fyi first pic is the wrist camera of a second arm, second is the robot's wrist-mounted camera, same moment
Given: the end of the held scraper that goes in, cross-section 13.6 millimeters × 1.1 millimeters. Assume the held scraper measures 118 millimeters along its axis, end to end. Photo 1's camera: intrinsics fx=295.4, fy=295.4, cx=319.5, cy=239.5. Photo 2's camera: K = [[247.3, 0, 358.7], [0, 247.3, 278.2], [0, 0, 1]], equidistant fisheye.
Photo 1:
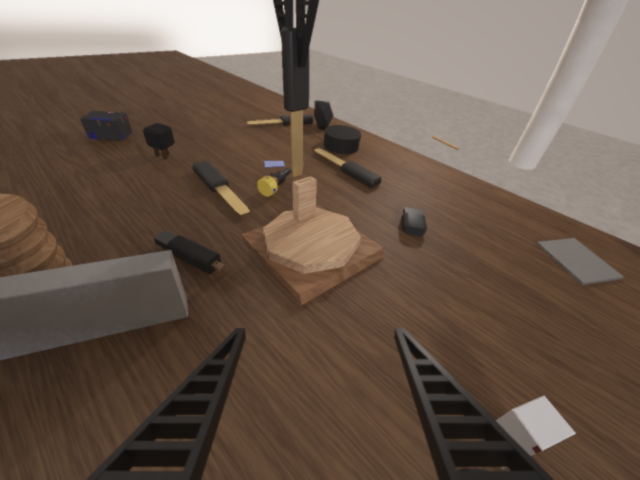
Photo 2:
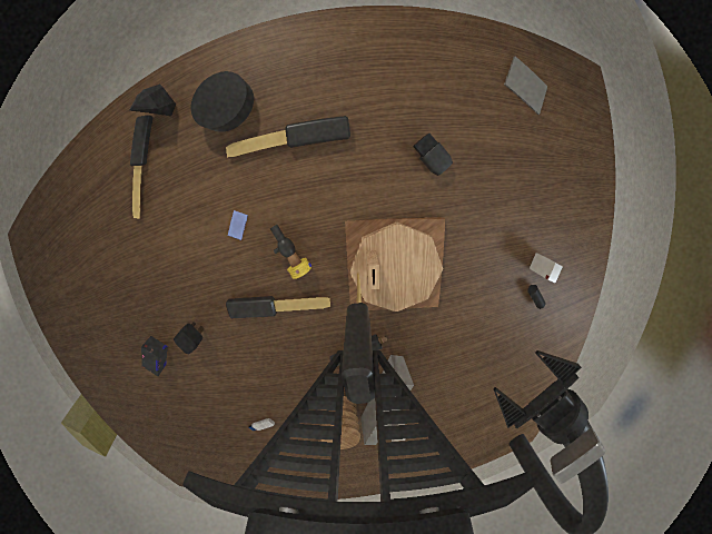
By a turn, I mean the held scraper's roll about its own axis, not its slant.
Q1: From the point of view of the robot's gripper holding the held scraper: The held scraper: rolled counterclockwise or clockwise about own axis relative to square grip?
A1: Counterclockwise
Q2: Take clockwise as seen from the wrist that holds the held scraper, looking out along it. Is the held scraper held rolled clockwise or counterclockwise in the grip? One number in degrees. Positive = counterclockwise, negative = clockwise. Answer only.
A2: 7
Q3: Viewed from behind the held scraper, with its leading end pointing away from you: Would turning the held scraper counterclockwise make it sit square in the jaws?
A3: No
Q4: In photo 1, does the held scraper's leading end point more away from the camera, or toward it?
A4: Away
